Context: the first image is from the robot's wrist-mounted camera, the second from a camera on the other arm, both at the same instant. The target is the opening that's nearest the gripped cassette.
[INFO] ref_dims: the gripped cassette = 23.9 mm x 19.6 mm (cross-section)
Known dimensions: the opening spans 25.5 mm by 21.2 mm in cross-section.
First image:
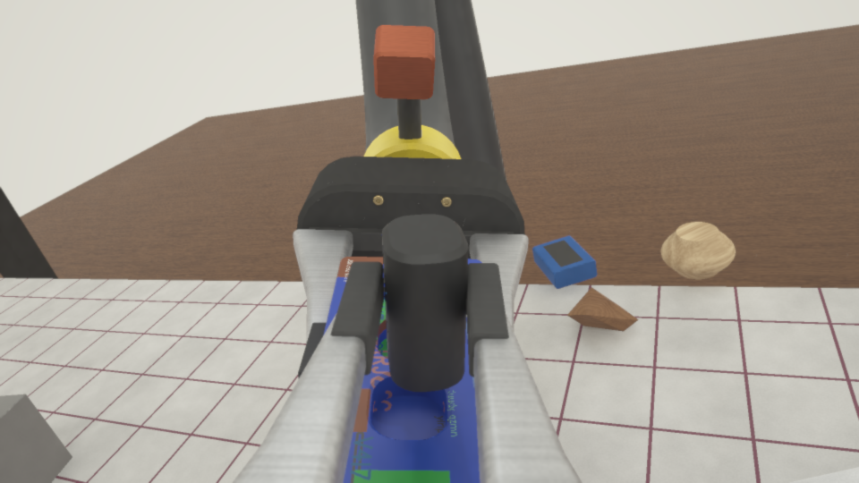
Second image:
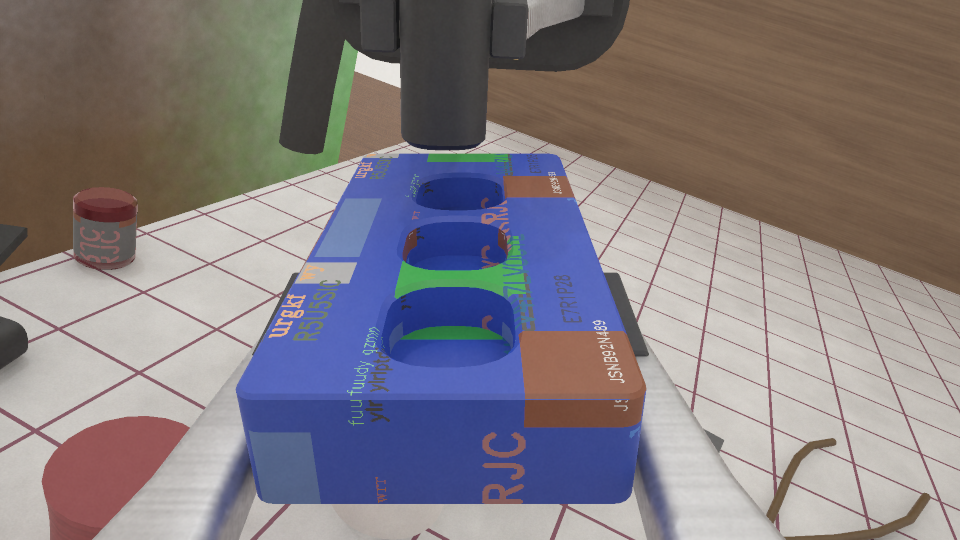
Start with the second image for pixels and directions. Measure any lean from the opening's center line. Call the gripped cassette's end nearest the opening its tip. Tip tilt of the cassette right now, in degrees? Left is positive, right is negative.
+2°
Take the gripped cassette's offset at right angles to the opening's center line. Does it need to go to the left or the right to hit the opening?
right
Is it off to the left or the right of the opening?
left
